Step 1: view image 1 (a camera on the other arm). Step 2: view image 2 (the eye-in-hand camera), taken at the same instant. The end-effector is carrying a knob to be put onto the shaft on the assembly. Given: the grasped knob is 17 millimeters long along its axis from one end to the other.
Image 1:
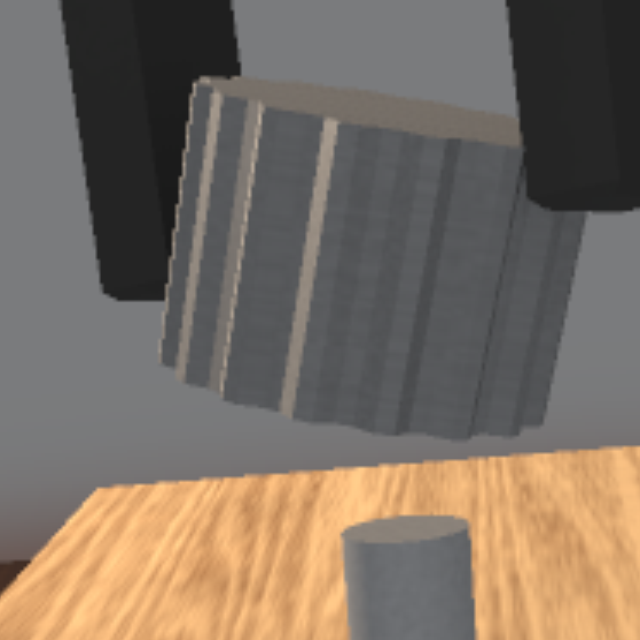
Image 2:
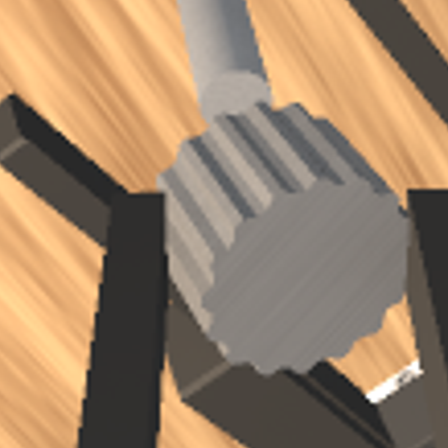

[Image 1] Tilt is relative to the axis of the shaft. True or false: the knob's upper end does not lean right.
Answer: false
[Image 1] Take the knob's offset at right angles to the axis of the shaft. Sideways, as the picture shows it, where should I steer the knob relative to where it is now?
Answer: Further right
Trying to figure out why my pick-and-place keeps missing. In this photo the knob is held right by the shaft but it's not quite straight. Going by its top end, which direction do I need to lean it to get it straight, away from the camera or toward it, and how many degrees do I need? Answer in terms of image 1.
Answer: Away from the camera, 4°
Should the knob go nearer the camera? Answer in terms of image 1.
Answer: No
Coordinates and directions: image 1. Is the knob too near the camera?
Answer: Yes
